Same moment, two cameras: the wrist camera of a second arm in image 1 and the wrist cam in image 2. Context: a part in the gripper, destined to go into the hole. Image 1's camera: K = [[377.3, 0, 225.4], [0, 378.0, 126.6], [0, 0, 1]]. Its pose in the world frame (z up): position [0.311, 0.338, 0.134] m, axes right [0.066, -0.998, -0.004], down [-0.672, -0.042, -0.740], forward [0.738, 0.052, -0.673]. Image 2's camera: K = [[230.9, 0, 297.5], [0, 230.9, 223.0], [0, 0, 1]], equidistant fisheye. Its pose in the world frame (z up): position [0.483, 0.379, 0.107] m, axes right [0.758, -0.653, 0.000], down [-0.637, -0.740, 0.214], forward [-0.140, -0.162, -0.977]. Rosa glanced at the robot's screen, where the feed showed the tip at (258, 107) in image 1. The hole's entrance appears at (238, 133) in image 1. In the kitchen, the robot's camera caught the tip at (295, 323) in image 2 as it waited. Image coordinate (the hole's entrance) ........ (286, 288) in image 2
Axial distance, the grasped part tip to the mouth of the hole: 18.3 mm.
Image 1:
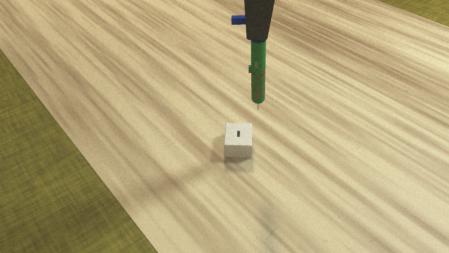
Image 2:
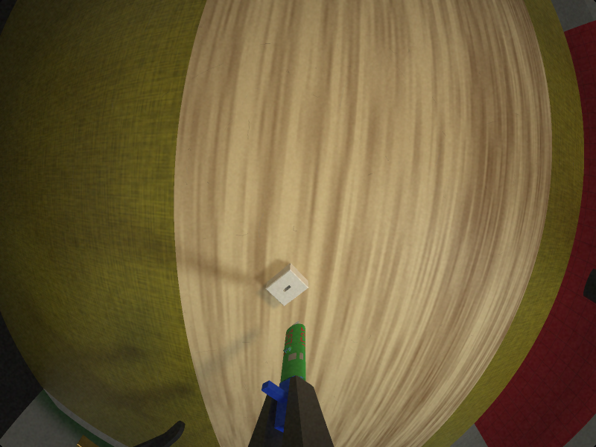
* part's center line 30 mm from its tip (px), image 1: (258, 47)
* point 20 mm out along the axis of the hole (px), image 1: (239, 101)
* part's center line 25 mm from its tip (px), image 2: (293, 364)
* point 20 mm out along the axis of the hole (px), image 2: (284, 311)
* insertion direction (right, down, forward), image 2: [0.00, -0.21, 0.98]
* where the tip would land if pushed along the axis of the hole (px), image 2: (296, 301)
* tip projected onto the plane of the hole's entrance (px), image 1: (256, 136)

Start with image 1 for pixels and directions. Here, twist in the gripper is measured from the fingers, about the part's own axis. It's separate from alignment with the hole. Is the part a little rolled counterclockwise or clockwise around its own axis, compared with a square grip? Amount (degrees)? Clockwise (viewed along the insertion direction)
Hard to tell from this view: probably between 27° clockwise and 4° counterclockwise. I'd look again from closer, or from another side.

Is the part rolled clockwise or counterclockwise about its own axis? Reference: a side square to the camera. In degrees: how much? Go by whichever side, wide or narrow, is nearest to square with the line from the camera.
Can't tell exactly from this view: somewhere between 5° clockwise and 37° counterclockwise. A closer look or another angle would help.

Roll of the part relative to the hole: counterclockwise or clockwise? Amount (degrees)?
Can't tell exactly from this view: somewhere between 6° clockwise and 25° counterclockwise. I'd look again from closer, or from another side.

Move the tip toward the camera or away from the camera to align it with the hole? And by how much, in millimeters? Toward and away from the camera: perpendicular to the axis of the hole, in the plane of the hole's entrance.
away, 1 mm

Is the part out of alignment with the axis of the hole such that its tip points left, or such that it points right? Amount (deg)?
right, 3°

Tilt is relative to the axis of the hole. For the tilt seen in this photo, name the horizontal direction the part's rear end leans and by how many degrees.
Left, 3°

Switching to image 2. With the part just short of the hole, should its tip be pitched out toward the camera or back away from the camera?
Out toward the camera

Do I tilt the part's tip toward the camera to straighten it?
Yes.
